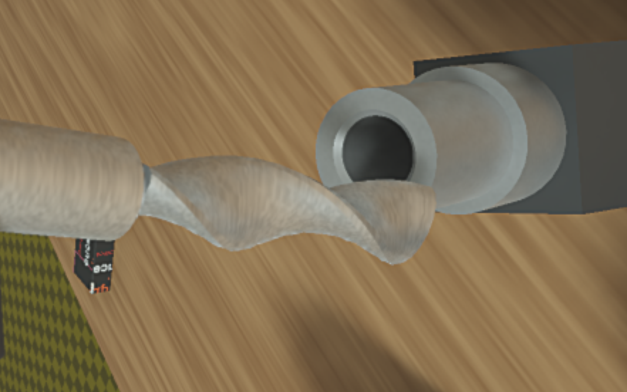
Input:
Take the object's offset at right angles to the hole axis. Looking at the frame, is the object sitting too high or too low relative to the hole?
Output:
Too low
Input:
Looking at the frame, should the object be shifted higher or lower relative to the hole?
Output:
Higher
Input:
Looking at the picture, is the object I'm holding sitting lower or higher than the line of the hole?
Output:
lower
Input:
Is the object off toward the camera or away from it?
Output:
toward
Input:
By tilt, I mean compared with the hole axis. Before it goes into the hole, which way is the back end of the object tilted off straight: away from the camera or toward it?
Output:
The back end is tilted 6° away from the camera.
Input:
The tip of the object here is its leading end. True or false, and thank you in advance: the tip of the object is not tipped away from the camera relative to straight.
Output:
True
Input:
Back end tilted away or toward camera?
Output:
away
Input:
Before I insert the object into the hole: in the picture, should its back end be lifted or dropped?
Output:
Dropped
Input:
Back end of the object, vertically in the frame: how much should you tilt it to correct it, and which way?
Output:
14°, down
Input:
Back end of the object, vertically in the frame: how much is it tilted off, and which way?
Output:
14°, up
